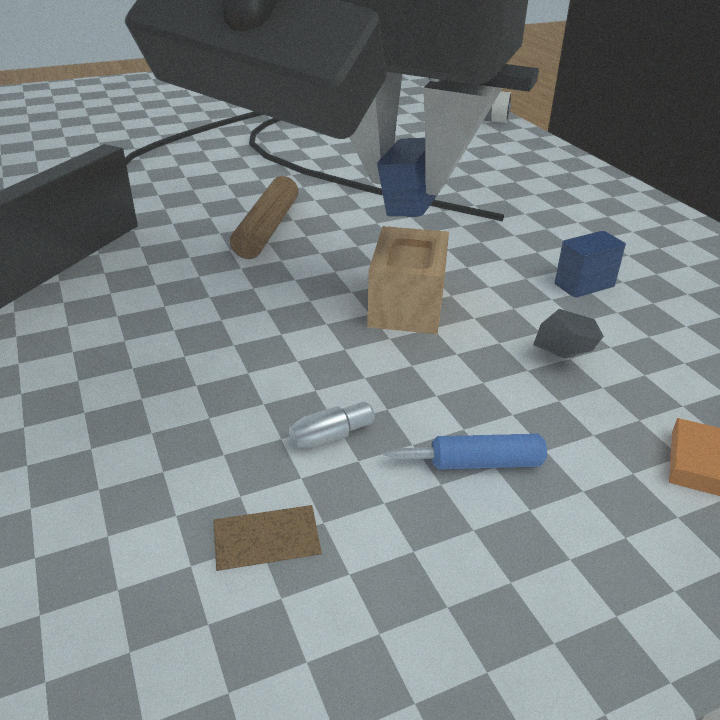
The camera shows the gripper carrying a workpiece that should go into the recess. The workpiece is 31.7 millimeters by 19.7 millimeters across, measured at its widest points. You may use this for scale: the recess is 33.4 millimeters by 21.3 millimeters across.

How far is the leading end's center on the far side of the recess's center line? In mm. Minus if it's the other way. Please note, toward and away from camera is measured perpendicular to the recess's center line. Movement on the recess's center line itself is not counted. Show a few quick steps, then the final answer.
Leading end at [414, 202], recess at [410, 250]
Gap along the axis ≈ 26.7 mm
Pushed straight in, it lands at [411, 250]
Its miss has a component of 0.5 px away from the camera
Scale that way ≈ 0.9 px/mm
Offset = 0.5 / 0.9 = 0.6 mm
So: 0.6
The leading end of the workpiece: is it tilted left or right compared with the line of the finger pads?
right
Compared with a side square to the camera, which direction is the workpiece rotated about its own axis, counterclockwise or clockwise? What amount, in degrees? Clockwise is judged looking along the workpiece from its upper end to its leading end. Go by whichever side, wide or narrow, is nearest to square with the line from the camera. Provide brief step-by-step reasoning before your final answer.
Across its leading end, its midline runs from [396, 202] to [432, 202]
Square to the camera, that would run from [394, 205] to [433, 198]
So it's rolled about 24° clockwise
So: clockwise, 24 degrees
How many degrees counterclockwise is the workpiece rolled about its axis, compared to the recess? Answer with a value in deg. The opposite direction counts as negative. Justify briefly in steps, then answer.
Across its leading end, its midline runs from [396, 202] to [432, 202]
Matched to the recess, that would run from [394, 204] to [433, 199]
So it's rolled about 14° clockwise
So: -14
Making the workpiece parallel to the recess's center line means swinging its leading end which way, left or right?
left
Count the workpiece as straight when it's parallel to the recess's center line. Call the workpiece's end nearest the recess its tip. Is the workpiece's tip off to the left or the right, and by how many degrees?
The right, 12°
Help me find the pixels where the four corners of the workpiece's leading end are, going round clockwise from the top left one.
[406, 188], [442, 188], [422, 217], [384, 216]
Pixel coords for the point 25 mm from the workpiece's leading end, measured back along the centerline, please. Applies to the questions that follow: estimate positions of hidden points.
[406, 154]
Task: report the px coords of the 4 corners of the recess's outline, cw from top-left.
[393, 234], [433, 237], [428, 267], [385, 263]
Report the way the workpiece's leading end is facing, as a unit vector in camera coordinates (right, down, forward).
[0.19, 0.79, 0.58]
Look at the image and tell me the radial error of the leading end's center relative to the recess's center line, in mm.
0.8 mm
